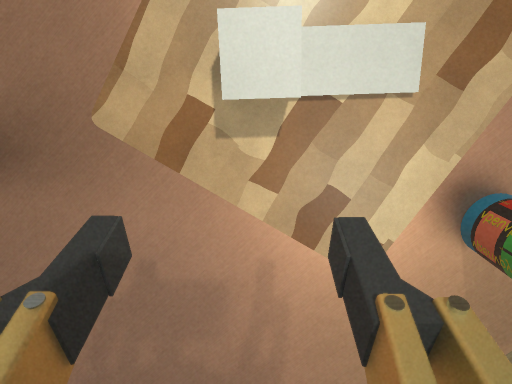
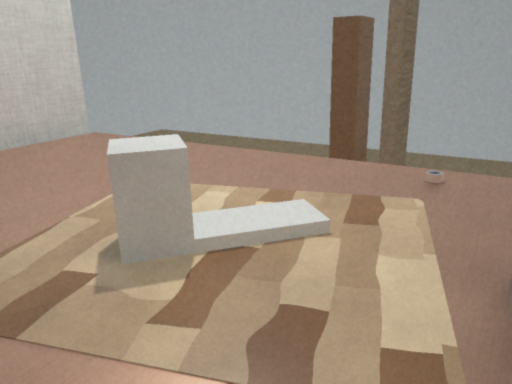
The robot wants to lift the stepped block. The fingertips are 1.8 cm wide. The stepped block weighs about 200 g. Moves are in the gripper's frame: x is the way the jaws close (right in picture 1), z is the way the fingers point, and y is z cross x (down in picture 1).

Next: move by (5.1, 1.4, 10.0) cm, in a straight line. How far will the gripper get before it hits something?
All the way
